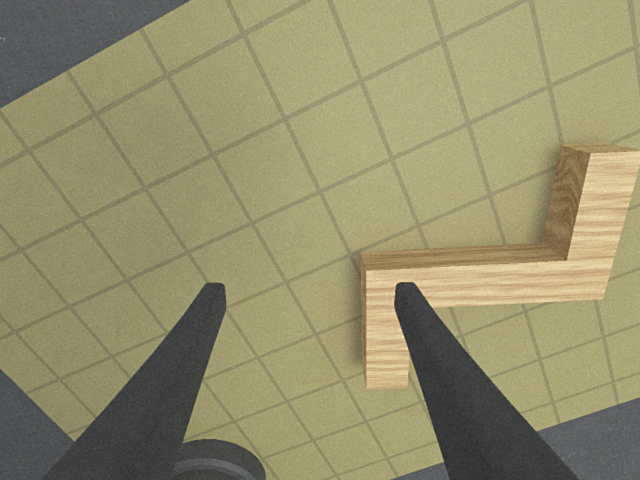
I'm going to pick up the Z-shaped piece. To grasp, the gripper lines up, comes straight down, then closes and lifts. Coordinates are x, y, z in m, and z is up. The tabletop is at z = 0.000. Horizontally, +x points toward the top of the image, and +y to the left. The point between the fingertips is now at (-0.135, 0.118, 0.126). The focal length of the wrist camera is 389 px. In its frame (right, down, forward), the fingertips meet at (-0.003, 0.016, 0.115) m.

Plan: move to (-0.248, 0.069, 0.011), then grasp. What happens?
It's held firmly, and lifts cleanly.

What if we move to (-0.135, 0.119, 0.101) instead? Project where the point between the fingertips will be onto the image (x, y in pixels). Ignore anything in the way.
(309, 258)

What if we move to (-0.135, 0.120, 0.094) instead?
(306, 251)

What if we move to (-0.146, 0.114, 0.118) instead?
(325, 313)

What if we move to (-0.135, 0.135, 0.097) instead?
(265, 254)

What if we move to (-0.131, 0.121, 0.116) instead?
(303, 267)

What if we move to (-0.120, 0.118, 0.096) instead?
(310, 214)

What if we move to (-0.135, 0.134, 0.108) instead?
(265, 268)
